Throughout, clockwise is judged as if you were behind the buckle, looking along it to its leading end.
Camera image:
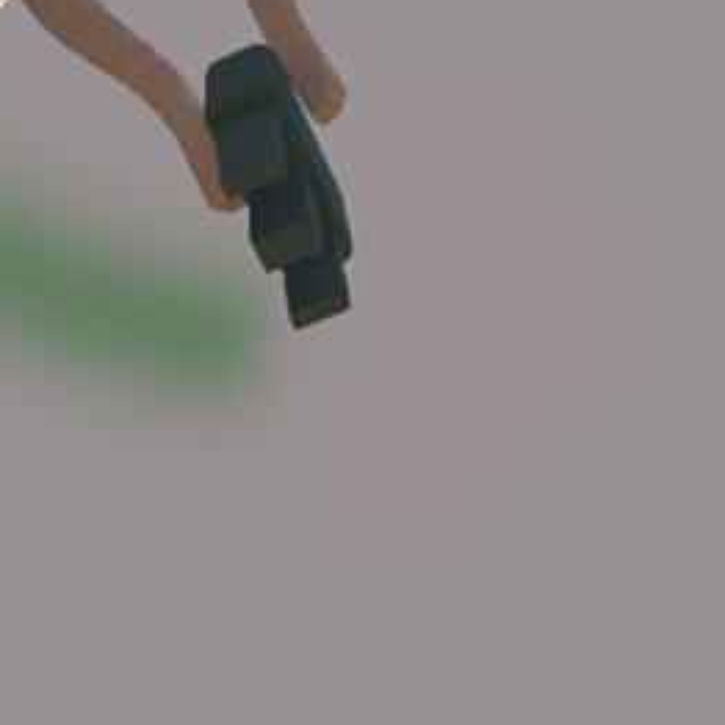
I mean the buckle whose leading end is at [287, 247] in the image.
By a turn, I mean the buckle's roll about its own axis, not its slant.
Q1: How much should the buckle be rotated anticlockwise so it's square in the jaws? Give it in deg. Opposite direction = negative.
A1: -22
